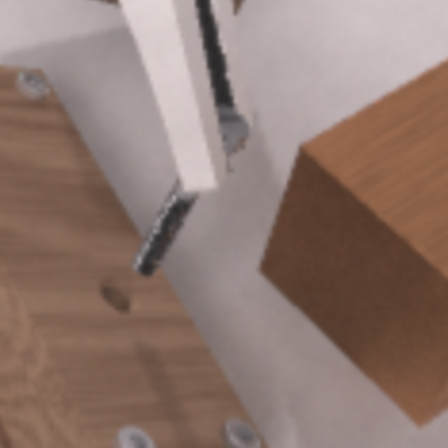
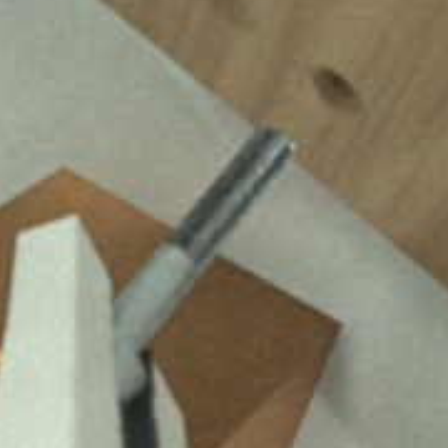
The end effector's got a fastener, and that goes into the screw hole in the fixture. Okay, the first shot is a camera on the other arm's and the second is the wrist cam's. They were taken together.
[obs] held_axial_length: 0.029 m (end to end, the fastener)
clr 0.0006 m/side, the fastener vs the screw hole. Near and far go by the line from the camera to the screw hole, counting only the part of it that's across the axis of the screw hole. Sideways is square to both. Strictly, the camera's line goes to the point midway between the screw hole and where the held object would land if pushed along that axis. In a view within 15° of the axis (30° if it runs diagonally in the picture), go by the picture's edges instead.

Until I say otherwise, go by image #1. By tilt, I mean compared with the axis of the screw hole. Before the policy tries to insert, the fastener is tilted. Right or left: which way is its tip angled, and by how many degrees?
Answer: Right, 8 degrees

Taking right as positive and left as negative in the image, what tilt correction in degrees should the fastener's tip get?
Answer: -8°

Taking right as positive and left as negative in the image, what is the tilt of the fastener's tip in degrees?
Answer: 8°

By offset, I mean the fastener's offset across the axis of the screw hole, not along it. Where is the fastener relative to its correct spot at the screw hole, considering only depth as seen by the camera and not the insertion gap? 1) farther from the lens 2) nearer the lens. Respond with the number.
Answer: 2

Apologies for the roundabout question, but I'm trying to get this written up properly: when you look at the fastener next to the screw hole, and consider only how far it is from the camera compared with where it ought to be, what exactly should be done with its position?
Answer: Move it farther from the camera
